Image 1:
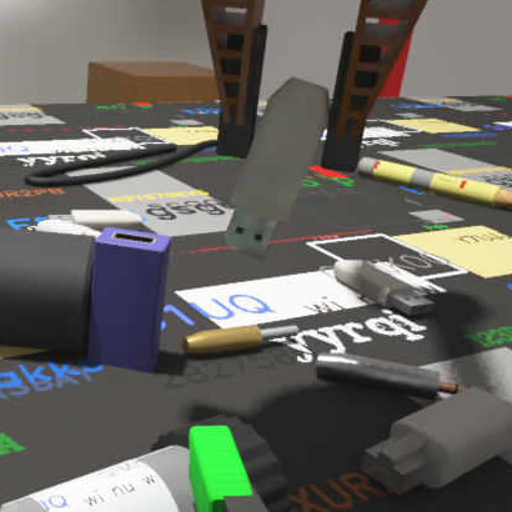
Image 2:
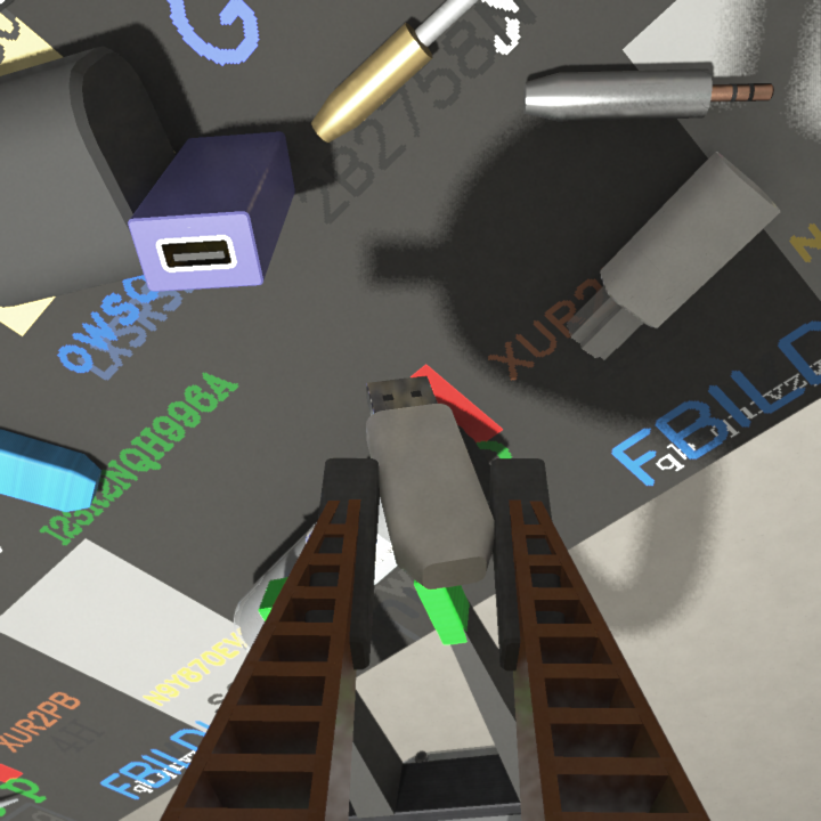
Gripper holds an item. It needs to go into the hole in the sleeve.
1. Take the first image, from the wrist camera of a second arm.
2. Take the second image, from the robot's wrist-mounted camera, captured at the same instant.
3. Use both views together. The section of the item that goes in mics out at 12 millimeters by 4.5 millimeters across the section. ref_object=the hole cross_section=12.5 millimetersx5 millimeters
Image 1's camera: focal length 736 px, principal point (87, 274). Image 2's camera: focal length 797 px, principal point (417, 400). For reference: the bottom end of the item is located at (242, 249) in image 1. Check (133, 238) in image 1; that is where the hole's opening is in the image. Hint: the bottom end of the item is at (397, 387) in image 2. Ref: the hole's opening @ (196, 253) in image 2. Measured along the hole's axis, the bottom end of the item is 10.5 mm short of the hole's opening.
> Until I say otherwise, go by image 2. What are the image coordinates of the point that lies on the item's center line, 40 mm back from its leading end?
(443, 538)

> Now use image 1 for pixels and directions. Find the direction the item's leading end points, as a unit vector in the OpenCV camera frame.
[-0.26, 0.86, 0.44]

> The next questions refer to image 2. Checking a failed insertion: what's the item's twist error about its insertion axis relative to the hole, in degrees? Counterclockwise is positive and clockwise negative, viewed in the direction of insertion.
-4°

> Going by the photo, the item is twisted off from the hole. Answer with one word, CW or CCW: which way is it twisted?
CW

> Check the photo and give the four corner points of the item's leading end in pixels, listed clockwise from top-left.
(365, 382), (427, 374), (427, 393), (366, 401)

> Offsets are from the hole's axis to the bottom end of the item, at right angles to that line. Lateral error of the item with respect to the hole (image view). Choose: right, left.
Right

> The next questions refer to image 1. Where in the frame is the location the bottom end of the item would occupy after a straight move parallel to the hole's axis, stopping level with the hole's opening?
(237, 284)

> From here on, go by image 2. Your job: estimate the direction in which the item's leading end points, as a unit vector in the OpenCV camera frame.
[-0.20, -0.59, 0.78]

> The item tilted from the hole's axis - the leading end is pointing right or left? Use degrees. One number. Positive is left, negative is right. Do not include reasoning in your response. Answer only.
12

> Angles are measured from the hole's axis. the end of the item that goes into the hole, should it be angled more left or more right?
right

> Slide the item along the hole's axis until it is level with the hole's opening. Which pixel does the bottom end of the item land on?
(398, 357)

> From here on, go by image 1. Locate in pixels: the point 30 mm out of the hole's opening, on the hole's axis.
(141, 146)

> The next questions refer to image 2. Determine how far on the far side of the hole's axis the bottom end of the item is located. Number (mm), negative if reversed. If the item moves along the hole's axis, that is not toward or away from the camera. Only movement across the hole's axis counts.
11

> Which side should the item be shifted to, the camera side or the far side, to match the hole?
The camera side, 11 mm.

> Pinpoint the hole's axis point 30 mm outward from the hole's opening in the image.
(151, 340)
